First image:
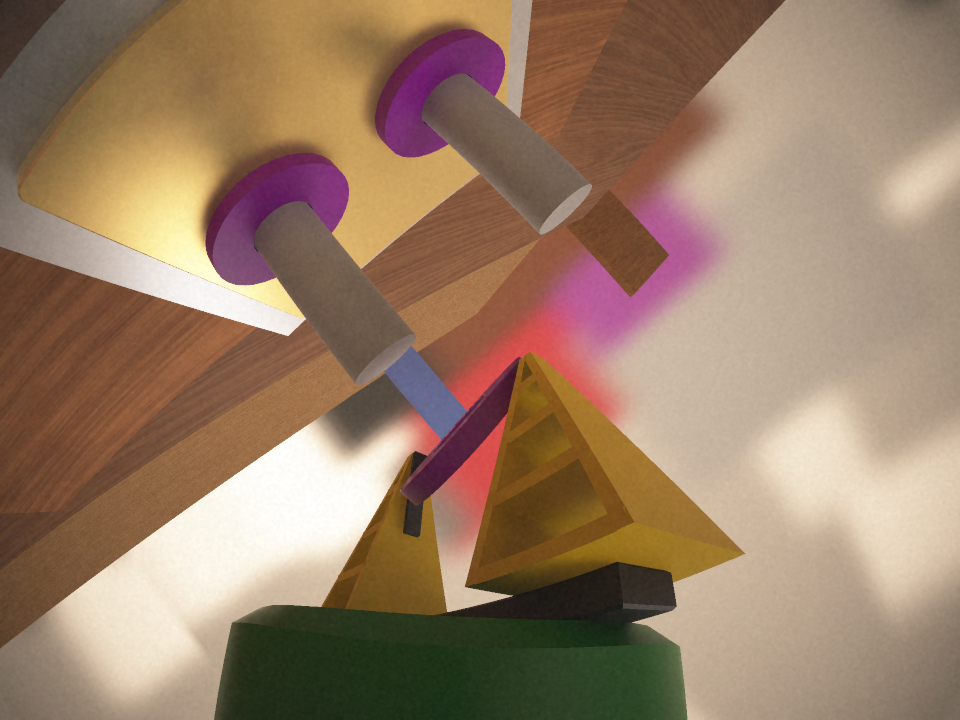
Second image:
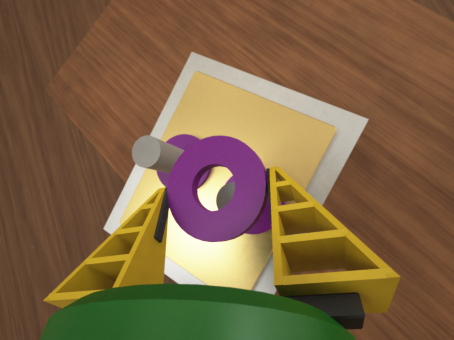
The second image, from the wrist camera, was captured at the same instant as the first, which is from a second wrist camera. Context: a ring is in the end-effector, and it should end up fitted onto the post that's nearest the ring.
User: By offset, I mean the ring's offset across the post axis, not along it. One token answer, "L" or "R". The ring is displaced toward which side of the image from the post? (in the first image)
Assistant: R

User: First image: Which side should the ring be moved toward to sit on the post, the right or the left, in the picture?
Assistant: left

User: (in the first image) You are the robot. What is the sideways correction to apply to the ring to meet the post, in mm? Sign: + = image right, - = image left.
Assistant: -3.8 mm

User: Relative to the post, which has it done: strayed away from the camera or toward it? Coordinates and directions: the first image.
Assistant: away

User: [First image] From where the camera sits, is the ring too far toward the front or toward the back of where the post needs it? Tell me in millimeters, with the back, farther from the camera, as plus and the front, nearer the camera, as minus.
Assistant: +3.5 mm

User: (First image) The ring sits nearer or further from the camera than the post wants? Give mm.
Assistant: Further, 3.5 mm.

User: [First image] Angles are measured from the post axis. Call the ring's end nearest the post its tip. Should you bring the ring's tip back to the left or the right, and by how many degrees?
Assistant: The right, 8°

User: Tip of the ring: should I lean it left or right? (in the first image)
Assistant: Right.

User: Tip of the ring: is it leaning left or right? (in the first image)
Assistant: Left.
